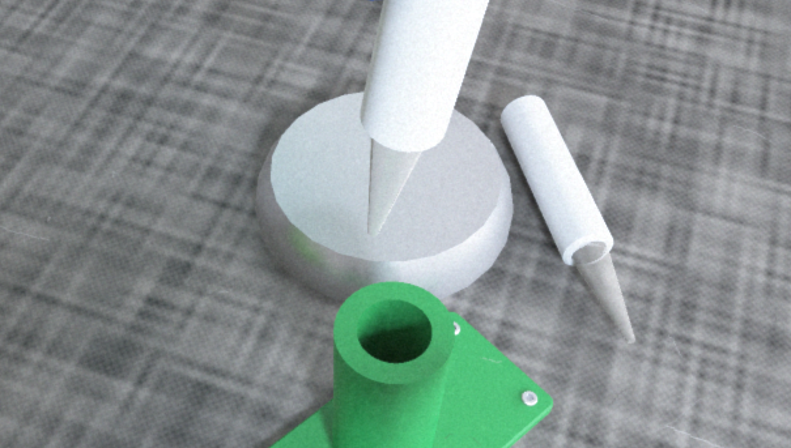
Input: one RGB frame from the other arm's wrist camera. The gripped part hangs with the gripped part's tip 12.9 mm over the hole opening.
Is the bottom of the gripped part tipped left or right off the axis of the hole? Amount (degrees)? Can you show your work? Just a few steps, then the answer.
Bottom at [372, 232]
50 mm back along its center line: [424, 38]
If it were straight, that would be at [384, 33]
The difference has a component of 40.6 px right
At about 6.33 px/mm, that's 40.6 / 6.33 = 6.4 mm
Its top leans asin(6.4 / 50) = 7° that way, so its bottom points left
=> 7° left
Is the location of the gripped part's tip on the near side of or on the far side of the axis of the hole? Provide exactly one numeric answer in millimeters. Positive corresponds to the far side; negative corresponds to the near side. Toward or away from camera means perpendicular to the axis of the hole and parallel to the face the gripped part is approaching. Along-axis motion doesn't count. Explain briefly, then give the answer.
Bottom at [372, 232], hole at [394, 330]
Gap along the axis ≈ 12.9 mm
Pushed straight in, it lands at [370, 269]
Its miss has a component of 58.6 px to the far side
Scale that way ≈ 3.91 px/mm
Offset = 58.6 / 3.91 = 15.0 mm
=> 15.0
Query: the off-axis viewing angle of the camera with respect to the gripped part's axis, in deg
39
